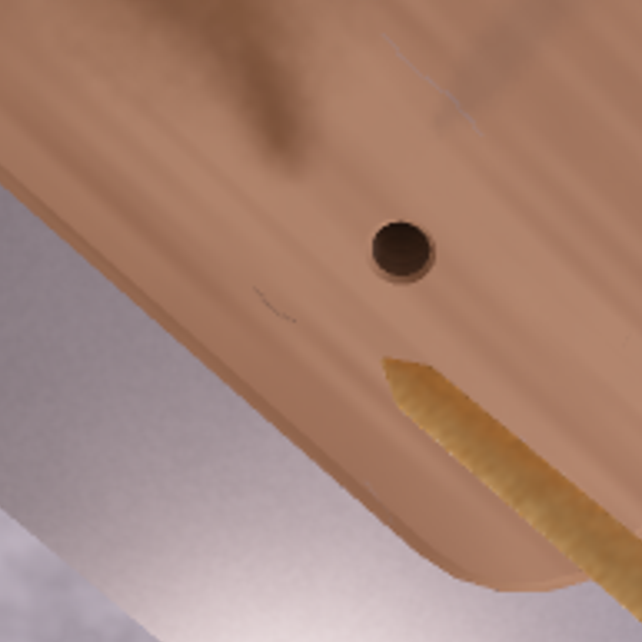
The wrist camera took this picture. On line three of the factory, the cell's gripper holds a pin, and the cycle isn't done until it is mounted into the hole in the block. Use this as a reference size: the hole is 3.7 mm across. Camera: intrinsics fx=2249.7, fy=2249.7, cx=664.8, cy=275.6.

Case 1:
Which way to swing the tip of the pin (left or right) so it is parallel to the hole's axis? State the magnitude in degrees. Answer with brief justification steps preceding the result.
Tip at [384, 360]
20 mm back along its center line: [544, 497]
If it were straight, that would be at [351, 518]
The difference has a component of 186.0 px right
At about 19.52 px/mm, that's 186.0 / 19.52 = 9.5 mm
Its back end leans asin(9.5 / 20) = 28° that way, so its tip points left
So: right, 28°

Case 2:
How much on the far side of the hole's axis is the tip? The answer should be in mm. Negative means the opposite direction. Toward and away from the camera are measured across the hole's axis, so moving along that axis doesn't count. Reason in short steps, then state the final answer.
Tip at [384, 360], hole at [400, 251]
Gap along the axis ≈ 11.4 mm
Pushed straight in, it lands at [399, 288]
Its miss has a component of 36.7 px farther from the camera
Scale that way ≈ 14.62 px/mm
Offset = 36.7 / 14.62 = 2.5 mm
So: 2.5
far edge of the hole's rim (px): [394, 277]
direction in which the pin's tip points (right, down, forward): [-0.52, -0.33, 0.79]
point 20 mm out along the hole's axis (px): [372, 380]
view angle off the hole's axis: 21°
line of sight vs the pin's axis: 33°
